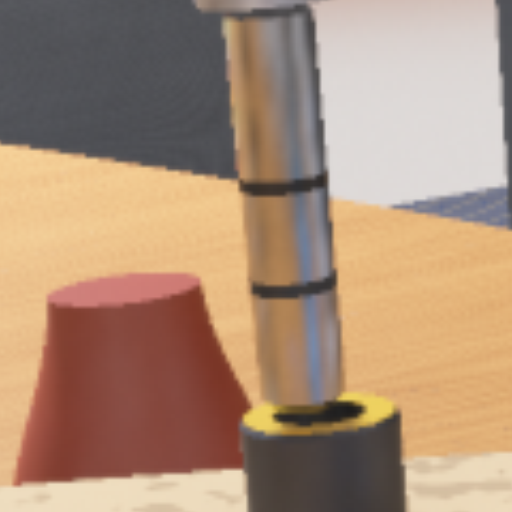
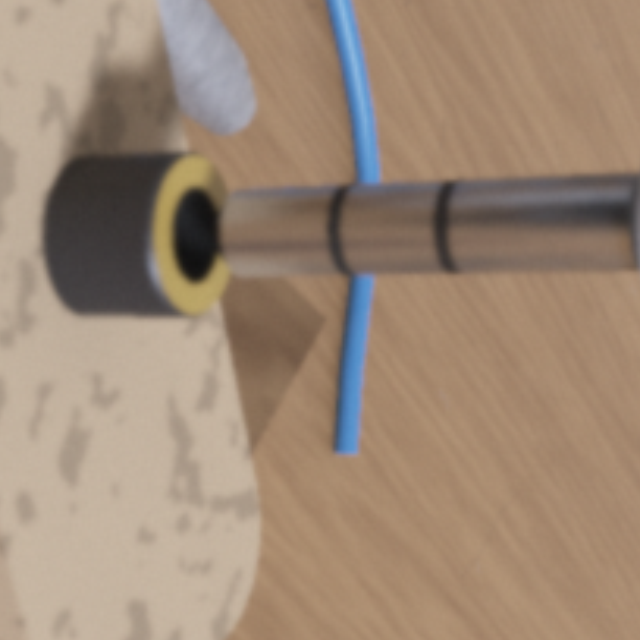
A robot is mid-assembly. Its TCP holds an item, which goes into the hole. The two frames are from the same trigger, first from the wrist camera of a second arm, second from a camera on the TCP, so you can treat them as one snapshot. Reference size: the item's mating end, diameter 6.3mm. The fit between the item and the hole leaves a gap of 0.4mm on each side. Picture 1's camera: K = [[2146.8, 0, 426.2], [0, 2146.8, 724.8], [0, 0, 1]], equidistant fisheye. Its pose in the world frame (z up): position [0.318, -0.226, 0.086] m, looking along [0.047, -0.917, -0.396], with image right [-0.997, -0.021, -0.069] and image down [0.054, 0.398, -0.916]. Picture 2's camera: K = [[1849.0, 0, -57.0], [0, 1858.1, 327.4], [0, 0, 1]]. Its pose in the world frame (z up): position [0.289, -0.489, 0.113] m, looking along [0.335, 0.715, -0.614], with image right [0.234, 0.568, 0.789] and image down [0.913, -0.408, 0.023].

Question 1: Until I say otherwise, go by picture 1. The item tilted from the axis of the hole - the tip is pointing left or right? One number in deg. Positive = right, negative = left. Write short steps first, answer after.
Tip at [304, 405]
20 mm back along its center line: [279, 138]
If it were straight, that would be at [281, 136]
The difference has a component of 1.3 px left
At about 14.12 px/mm, that's 1.3 / 14.12 = 0.1 mm
Its back end leans asin(0.1 / 20) = 0° that way
So: 0
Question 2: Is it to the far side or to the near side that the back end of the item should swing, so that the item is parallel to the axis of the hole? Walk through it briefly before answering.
If it were straight, the item would be seen about 75° from end-on
It's seen about 73° from end-on
Its back end leans 75 - 73 = 2° to the near side, so its tip points to the far side
So: Far side
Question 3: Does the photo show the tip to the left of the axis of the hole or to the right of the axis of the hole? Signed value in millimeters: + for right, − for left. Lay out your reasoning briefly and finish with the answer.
Tip at [304, 405], hole at [319, 413]
Gap along the axis ≈ 1.3 mm
Pushed straight in, it lands at [306, 422]
Its miss has a component of 14.1 px left
Scale that way ≈ 13.48 px/mm
Offset = 14.1 / 13.48 = 1.0 mm
So: -1.0
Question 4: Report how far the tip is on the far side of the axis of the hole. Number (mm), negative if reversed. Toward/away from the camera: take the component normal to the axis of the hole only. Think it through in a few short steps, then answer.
Picture 1: tip at [304, 405], hole at [319, 413]
Picture 2: tip at [228, 233], hole at [195, 235]
Let g be the gap along the axis, d the offset away from picture 1's camera, and s the offset to the right in picture 1
s ≈ -1.0 mm
In picture 1 it looks 0.7 mm out along the axis: 0.97 g + 0.26 d = 0.7
In picture 2 it looks 2.4 mm out along the axis: 0.86 g - 0.45 d - 0.23 s = 2.4
Solving: g = 1.3 mm, d = -2.3 mm
So: -2.3
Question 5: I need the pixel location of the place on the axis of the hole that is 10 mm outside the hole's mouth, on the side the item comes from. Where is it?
[308, 282]
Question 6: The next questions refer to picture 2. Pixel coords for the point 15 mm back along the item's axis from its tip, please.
[428, 227]
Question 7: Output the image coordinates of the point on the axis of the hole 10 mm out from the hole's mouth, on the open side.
[322, 233]
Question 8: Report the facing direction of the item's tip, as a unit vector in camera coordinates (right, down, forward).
[-0.82, 0.00, 0.58]
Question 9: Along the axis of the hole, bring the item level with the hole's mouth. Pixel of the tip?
[212, 233]
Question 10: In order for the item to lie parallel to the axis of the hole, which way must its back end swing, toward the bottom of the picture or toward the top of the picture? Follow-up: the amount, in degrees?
1° down
